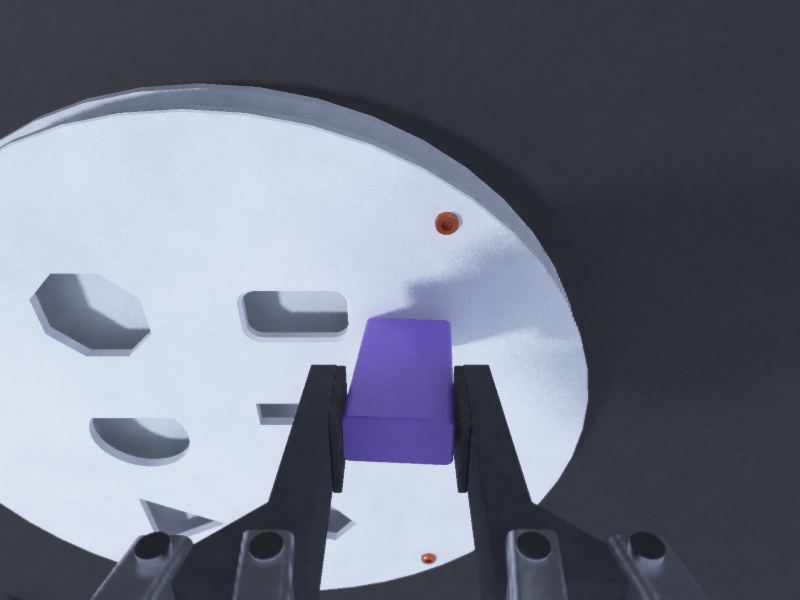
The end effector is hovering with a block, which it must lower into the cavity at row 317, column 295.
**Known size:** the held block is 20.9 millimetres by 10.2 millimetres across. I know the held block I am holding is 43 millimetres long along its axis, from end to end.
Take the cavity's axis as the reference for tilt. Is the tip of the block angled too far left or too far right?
Too far right
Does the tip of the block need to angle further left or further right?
Further left
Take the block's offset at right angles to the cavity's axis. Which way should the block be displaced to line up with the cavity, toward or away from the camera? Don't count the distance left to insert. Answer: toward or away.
toward
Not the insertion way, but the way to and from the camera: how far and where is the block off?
1.5 mm too far from the camera
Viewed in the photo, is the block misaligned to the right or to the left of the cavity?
Right
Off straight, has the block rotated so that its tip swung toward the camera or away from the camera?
Away from the camera
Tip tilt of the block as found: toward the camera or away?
As found, the tip is tilted 15° away from the camera.
